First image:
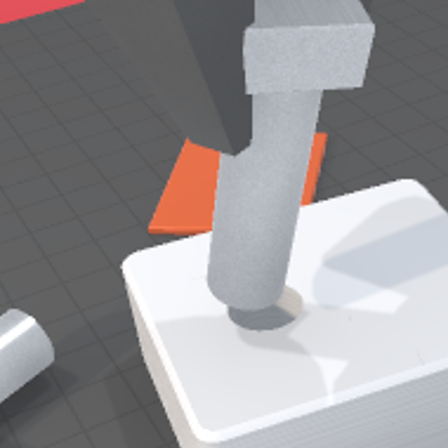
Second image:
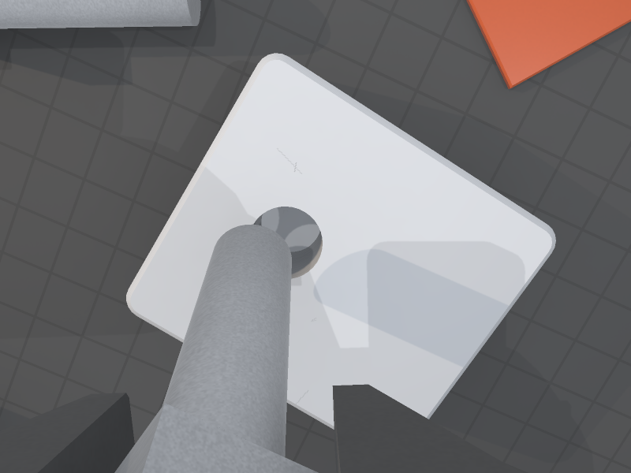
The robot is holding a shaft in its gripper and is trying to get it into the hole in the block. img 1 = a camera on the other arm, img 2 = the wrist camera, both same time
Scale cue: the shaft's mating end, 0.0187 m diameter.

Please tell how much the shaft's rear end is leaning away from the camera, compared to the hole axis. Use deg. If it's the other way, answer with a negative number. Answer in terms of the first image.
-10
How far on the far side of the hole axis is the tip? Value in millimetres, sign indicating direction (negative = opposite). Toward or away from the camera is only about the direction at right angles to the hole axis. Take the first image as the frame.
-6.1
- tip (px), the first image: [245, 281]
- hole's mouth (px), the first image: [265, 306]
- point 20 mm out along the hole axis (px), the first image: [256, 240]
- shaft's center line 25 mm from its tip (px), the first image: [257, 202]
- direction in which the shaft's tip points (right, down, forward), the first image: [-0.17, 0.62, 0.76]
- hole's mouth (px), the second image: [285, 243]
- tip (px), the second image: [252, 260]
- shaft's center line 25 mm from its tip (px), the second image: [241, 323]
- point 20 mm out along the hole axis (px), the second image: [280, 261]
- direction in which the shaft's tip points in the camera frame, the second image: [-0.01, -0.45, 0.89]
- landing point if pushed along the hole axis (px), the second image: [258, 248]
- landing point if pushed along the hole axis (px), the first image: [251, 323]
